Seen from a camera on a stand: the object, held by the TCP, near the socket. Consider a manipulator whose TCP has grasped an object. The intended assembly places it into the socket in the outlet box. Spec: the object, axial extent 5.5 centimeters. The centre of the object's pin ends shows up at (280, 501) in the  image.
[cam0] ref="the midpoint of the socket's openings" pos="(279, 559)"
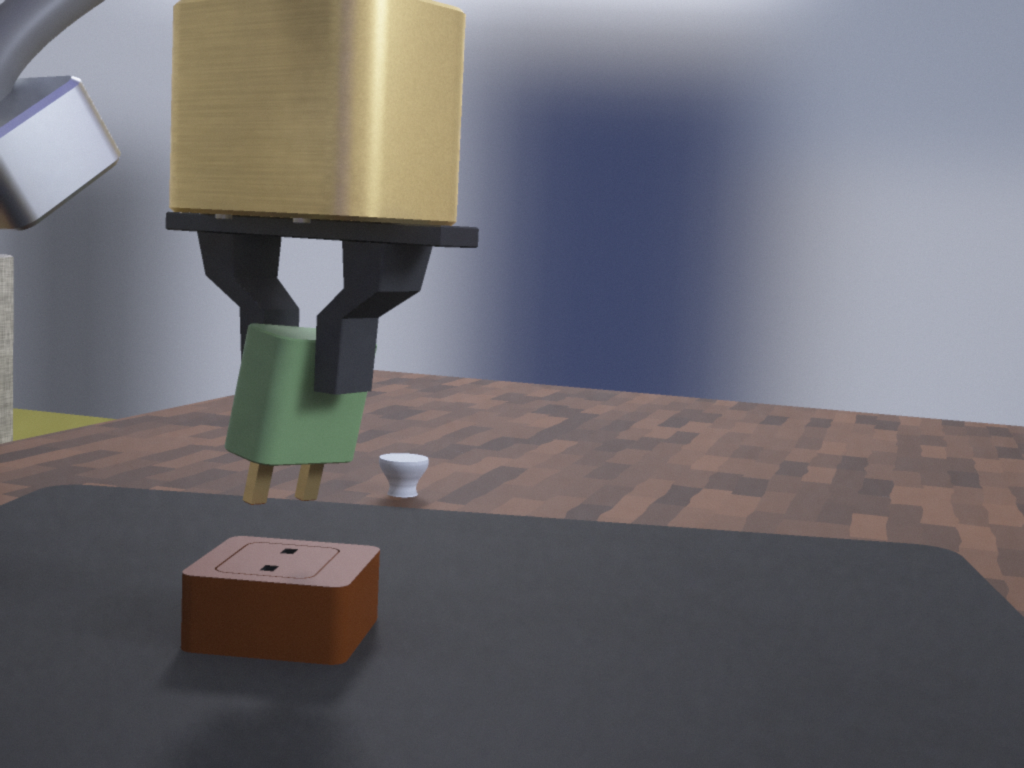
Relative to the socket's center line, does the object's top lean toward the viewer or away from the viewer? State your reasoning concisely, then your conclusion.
If it were straight, the object would be seen about 78° from end-on
It's seen about 75° from end-on
Its top leans 78 - 75 = 3° toward the viewer, so its tip points away from the viewer
Answer: Toward
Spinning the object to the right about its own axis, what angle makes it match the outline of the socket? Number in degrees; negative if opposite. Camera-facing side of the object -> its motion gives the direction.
+31
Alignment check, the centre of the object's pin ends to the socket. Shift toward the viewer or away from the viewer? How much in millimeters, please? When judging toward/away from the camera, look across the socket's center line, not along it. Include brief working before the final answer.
Tip at (280, 501), socket at (279, 559)
Gap along the axis ≈ 19.4 mm
Pushed straight in, it lands at (278, 560)
Its miss has a component of 1.0 px toward the viewer
Scale that way ≈ 0.81 px/mm
Offset = 1.0 / 0.81 = 1.2 mm
Answer: 1.2 mm away
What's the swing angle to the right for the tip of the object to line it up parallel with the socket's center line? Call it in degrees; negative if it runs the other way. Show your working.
Tip at (280, 501)
50 mm back along its center line: (311, 348)
If it were straight, that would be at (285, 344)
The difference has a component of 26.9 px to the right
At about 3.24 px/mm, that's 26.9 / 3.24 = 8.3 mm
Its top leans asin(8.3 / 50) = 10° that way, so its tip points to the left
Answer: +10
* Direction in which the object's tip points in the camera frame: [-0.22, 0.96, 0.14]
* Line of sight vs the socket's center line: 75 deg
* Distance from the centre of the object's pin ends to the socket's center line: 1.3 mm
